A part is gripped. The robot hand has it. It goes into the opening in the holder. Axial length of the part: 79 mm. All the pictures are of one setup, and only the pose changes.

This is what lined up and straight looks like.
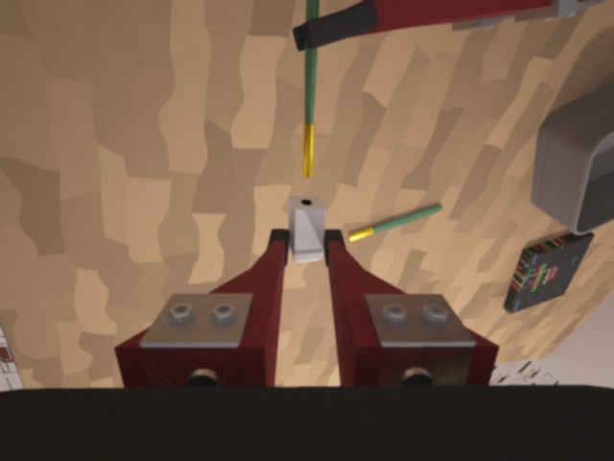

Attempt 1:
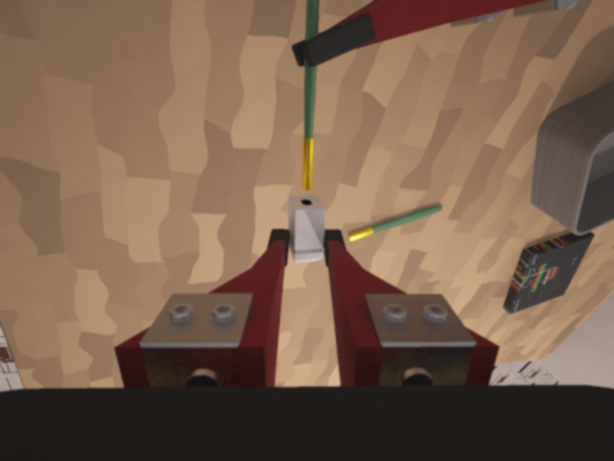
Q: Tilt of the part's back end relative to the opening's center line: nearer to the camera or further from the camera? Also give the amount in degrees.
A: 0 degrees
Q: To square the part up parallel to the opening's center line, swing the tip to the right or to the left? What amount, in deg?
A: 0 degrees
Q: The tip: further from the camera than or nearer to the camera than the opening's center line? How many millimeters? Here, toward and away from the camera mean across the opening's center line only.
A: 0.1 mm nearer
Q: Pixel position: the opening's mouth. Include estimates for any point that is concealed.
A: [306, 202]
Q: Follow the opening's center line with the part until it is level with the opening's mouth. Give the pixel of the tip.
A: [306, 202]
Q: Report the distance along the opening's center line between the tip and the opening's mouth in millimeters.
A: 5.9 mm

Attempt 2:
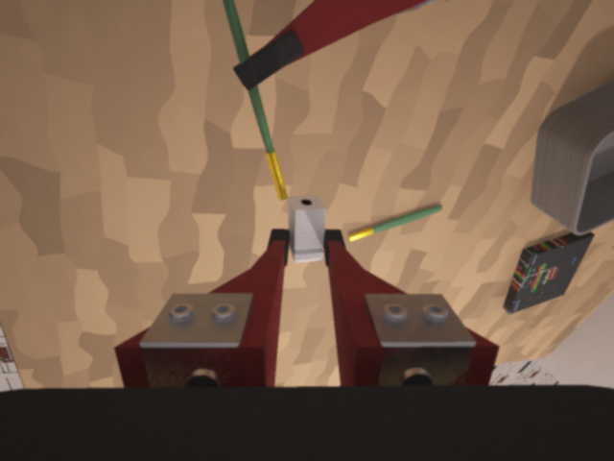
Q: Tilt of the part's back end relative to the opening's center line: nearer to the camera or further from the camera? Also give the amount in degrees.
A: 3 degrees nearer
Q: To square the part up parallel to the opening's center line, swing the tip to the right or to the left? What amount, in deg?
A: 14 degrees left
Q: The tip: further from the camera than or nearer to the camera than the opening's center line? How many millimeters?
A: 3.4 mm further
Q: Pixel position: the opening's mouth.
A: [306, 202]
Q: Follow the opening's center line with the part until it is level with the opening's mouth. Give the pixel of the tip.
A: [283, 198]
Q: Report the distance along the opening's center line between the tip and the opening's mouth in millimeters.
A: 0.6 mm

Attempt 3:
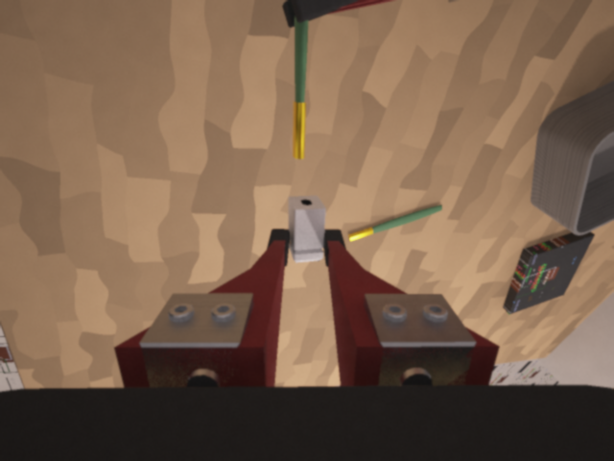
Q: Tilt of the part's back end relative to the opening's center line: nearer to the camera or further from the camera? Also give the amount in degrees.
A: 0 degrees
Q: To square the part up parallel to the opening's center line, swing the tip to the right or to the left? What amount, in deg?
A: 0 degrees
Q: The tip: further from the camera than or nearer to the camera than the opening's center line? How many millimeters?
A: 0.0 mm
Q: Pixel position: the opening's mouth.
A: [306, 202]
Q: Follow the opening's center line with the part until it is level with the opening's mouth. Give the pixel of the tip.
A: [297, 202]
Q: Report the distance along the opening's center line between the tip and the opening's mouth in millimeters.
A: 17.7 mm

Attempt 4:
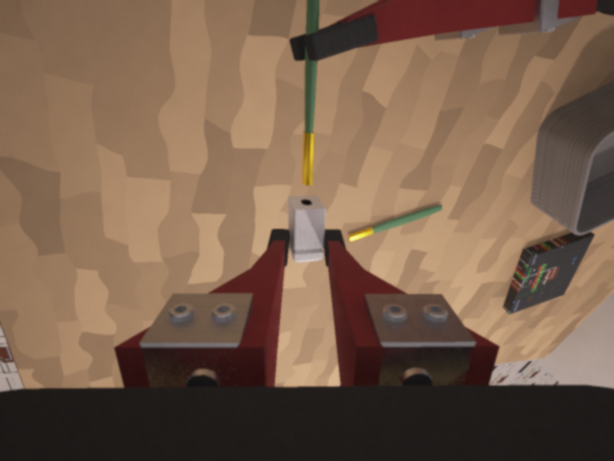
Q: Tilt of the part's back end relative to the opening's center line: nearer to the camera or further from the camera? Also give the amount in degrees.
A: 0 degrees
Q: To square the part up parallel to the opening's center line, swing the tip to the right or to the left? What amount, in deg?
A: 0 degrees
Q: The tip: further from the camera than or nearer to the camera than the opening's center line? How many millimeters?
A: 0.0 mm
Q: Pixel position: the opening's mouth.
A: [306, 202]
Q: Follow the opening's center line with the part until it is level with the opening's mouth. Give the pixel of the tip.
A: [306, 202]
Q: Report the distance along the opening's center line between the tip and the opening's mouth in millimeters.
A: 7.8 mm

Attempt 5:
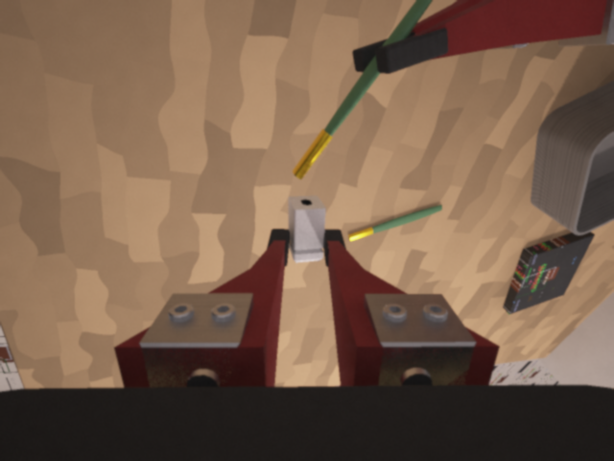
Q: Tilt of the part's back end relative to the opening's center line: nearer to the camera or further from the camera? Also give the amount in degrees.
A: 2 degrees further
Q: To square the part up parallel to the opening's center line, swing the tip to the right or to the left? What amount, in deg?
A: 34 degrees right
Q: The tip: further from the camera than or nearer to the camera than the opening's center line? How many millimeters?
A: 1.6 mm nearer
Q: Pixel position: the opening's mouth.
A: [306, 202]
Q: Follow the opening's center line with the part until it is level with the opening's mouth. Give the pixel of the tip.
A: [296, 203]
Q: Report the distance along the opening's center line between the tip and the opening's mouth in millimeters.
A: 11.3 mm

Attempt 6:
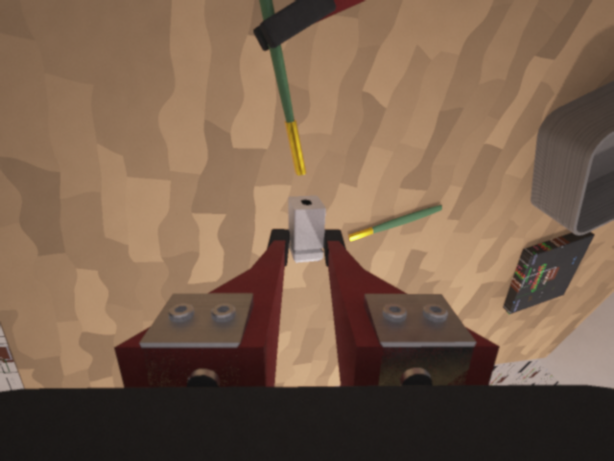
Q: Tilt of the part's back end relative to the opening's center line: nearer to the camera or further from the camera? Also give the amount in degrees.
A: 2 degrees nearer
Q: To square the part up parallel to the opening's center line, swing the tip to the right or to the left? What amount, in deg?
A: 12 degrees left
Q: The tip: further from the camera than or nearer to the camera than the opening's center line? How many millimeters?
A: 0.7 mm nearer
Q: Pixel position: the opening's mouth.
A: [306, 202]
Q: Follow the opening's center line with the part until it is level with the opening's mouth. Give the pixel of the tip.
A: [300, 202]
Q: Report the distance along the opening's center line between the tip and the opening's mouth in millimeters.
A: 12.0 mm

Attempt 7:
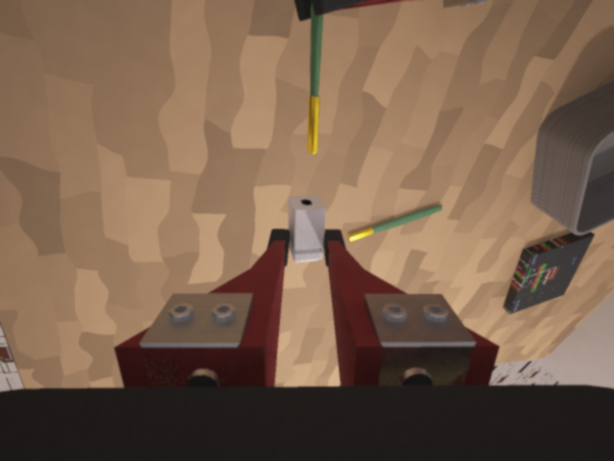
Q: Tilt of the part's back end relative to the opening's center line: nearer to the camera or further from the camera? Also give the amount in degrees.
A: 0 degrees
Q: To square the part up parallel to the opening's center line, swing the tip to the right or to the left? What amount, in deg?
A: 0 degrees
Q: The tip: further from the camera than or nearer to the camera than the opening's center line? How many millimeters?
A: 0.4 mm further
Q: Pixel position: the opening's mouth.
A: [306, 202]
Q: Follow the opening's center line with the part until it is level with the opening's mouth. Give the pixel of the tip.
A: [310, 202]
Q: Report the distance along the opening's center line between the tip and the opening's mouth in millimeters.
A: 19.8 mm
